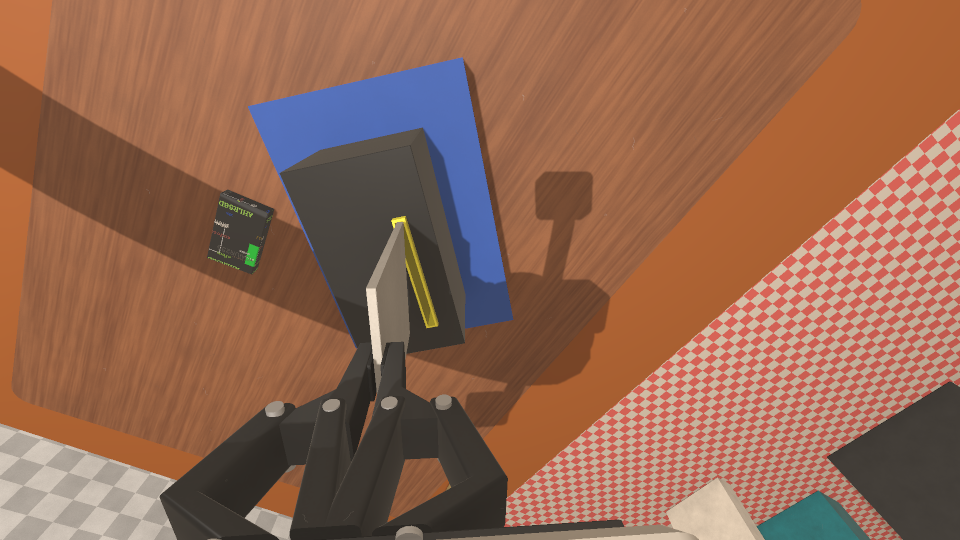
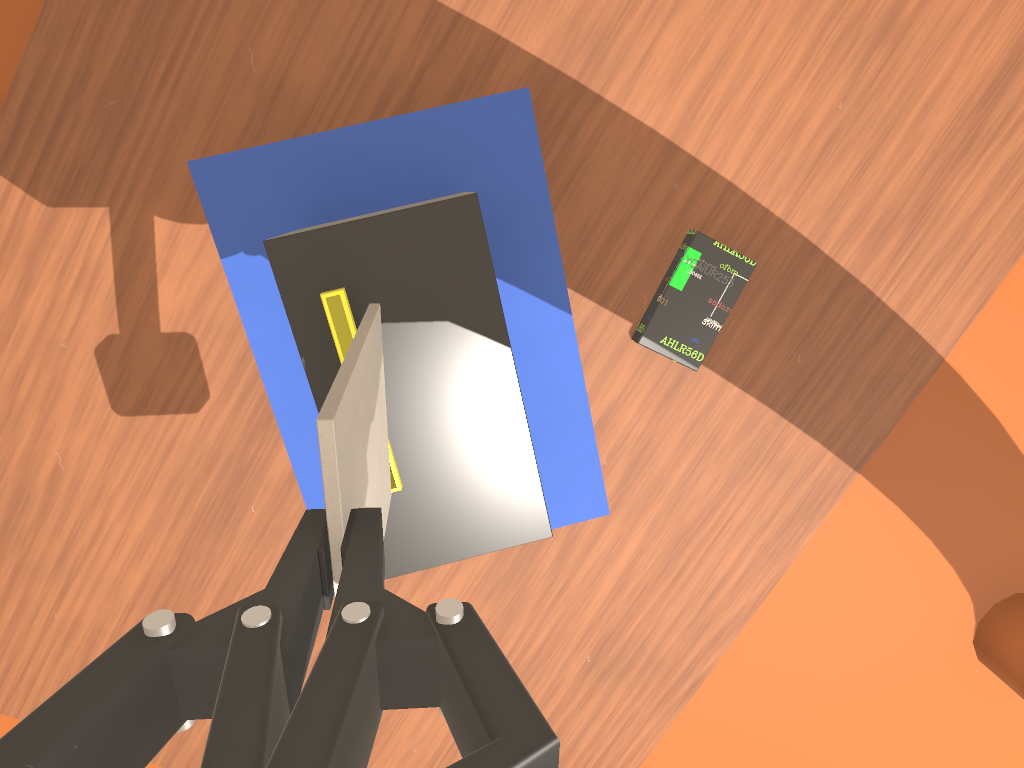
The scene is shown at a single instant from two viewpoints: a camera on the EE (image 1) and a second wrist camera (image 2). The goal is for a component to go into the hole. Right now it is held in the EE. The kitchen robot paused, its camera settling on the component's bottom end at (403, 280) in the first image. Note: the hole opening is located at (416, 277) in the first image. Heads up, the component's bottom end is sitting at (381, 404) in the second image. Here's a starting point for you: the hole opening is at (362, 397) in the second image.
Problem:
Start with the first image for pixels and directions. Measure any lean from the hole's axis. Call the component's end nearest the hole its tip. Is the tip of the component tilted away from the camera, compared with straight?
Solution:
Yes
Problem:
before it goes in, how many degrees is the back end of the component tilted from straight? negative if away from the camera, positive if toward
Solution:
+6°
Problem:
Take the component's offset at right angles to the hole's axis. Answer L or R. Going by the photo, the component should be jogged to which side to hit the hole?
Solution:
R
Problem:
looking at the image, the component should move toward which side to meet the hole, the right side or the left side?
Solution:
the right side
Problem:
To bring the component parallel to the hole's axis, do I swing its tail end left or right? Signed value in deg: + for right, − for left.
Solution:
-1
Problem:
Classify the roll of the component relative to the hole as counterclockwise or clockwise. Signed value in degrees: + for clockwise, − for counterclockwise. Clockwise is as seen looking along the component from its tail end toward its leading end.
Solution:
13
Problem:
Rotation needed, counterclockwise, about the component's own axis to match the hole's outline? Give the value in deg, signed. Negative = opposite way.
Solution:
13
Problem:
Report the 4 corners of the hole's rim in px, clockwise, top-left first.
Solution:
(394, 222), (402, 221), (435, 325), (428, 326)
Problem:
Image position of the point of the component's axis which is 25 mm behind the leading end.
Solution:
(398, 301)
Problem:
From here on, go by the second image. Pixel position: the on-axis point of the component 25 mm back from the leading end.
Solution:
(371, 440)
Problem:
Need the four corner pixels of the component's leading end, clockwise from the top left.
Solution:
(369, 303), (380, 303), (391, 494), (382, 494)
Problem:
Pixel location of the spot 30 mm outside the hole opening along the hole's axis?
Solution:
(352, 429)
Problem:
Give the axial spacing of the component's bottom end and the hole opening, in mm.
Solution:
5
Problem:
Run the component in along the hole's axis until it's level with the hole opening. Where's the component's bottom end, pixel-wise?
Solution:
(382, 399)
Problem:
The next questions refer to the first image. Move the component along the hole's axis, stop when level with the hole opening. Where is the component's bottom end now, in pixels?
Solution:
(405, 276)
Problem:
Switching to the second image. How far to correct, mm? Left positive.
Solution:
6 mm
